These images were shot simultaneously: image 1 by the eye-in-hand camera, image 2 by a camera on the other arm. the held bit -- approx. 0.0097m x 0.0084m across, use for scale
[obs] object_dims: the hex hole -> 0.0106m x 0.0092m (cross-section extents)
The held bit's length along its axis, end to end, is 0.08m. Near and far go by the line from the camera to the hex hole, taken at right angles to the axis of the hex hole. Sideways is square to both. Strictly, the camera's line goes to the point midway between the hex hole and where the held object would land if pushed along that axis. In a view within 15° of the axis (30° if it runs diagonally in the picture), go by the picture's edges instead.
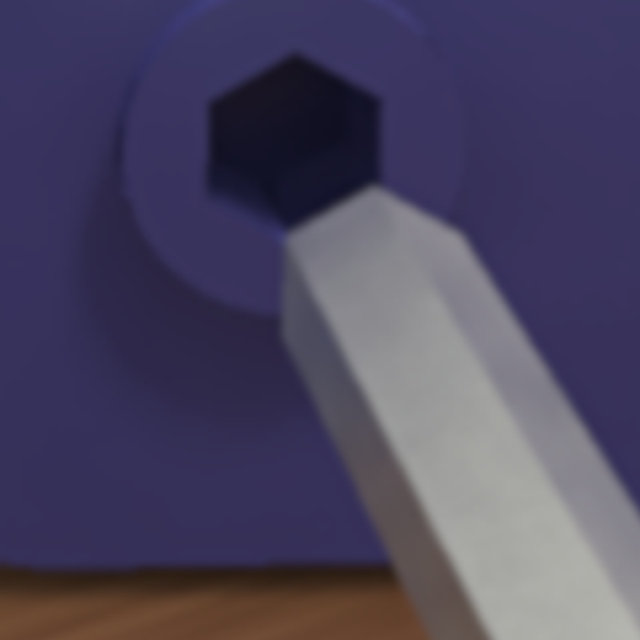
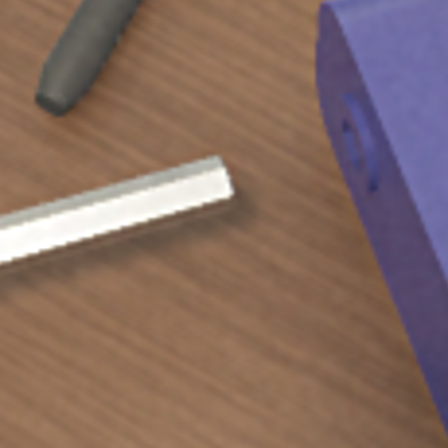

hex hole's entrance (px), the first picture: [294, 149]
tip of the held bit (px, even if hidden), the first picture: [369, 281]
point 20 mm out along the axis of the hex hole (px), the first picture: [358, 261]
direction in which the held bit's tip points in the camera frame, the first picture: [-0.05, -0.20, 0.98]
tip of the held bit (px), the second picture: [228, 181]
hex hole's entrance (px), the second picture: [351, 145]
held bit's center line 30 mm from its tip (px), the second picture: [65, 227]
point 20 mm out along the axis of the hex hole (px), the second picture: [245, 176]
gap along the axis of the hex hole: 23.2 mm
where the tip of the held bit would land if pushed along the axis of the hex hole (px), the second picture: [351, 145]
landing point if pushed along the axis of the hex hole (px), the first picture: [294, 149]

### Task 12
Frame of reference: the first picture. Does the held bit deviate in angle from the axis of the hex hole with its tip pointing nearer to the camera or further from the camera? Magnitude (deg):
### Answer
further, 0.3°
